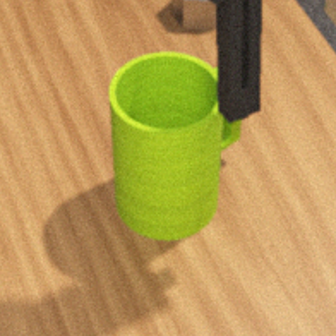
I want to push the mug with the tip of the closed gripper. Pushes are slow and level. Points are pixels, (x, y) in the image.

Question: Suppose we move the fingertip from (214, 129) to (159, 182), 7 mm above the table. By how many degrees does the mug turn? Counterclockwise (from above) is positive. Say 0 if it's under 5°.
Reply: 31
